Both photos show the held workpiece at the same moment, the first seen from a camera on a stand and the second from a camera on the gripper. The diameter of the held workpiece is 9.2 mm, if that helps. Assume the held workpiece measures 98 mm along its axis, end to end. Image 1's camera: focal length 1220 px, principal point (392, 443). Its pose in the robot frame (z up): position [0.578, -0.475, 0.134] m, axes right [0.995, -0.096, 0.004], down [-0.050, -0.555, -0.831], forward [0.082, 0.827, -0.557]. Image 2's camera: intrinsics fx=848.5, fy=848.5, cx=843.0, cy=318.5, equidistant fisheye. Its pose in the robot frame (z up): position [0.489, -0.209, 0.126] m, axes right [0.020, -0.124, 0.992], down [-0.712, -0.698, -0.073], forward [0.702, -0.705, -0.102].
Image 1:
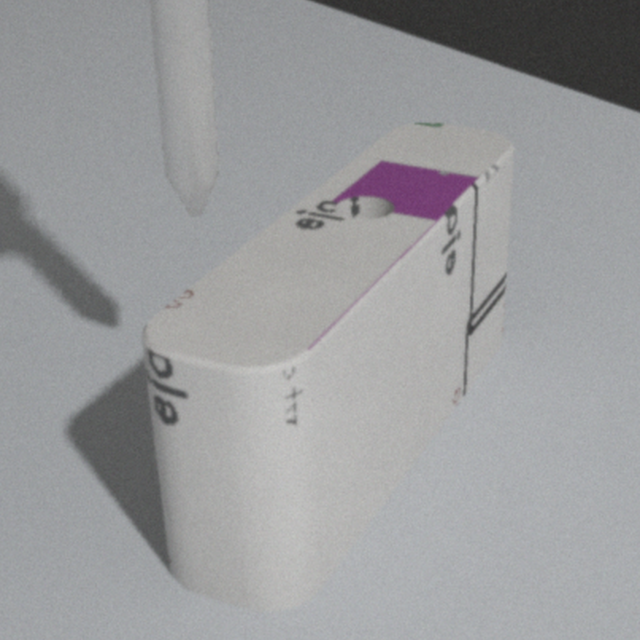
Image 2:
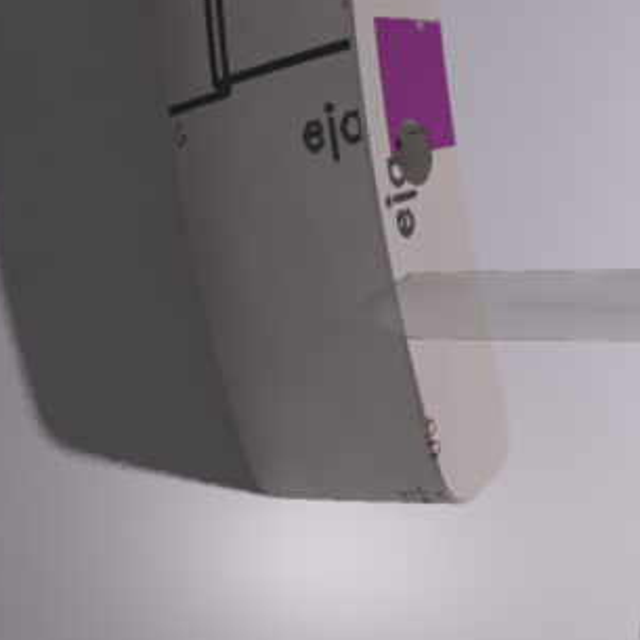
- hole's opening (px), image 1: (364, 207)
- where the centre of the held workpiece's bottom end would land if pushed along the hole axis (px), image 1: (196, 225)
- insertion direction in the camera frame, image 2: [-0.99, 0.07, 0.10]
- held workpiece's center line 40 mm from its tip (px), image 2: (632, 305)
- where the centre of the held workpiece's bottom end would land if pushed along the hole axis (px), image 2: (353, 307)
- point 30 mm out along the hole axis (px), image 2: (578, 124)
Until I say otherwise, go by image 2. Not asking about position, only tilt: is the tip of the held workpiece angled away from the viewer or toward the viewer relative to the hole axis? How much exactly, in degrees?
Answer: toward, 5 degrees
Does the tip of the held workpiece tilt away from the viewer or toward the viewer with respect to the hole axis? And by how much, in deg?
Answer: toward, 5 degrees
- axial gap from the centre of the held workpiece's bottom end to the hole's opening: 2.3 mm
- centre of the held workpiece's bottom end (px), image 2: (365, 306)
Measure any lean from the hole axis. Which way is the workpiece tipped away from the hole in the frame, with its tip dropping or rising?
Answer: rising
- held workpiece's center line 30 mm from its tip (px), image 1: (182, 45)
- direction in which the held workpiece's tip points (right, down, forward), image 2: [-1.00, 0.00, 0.00]
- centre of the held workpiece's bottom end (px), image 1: (195, 213)
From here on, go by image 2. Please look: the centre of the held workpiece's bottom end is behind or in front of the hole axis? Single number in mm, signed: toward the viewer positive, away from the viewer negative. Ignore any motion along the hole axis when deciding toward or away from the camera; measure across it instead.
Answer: 21.4
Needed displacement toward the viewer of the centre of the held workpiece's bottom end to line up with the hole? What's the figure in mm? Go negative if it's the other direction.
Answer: -21.4
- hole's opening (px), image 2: (414, 153)
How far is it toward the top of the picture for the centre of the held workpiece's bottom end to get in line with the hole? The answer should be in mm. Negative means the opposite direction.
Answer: 21.6
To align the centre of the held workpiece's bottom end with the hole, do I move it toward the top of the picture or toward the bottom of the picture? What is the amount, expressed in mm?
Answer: up, 21.6 mm
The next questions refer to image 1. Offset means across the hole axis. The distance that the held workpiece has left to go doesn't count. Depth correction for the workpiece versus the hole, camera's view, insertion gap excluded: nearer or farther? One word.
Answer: farther
